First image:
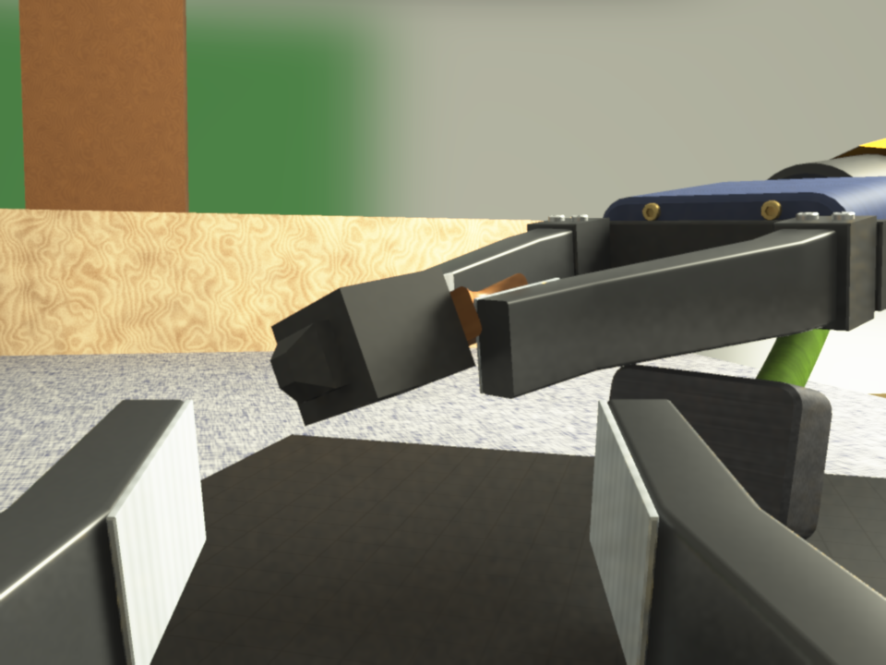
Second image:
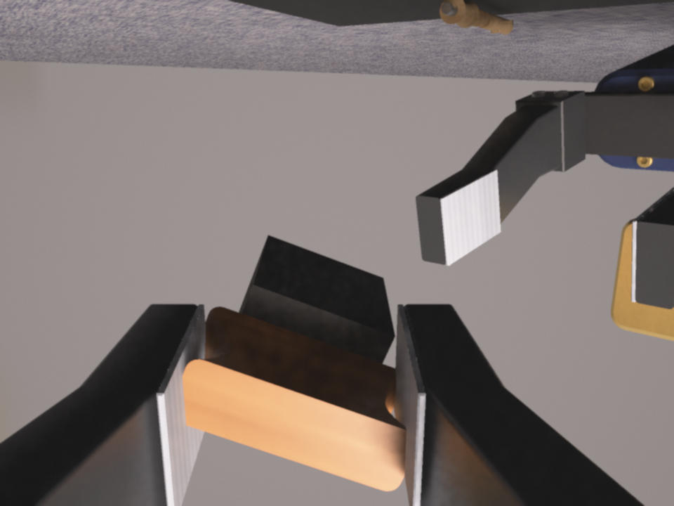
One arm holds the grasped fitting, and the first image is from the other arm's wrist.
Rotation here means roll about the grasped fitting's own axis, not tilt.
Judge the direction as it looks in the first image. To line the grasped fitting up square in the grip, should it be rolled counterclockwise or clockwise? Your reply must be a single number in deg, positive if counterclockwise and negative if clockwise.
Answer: -22

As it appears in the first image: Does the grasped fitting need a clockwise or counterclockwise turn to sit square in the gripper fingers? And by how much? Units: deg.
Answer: Clockwise, 22 degrees

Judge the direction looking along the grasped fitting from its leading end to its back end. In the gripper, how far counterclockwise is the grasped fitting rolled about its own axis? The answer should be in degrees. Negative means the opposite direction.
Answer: 22
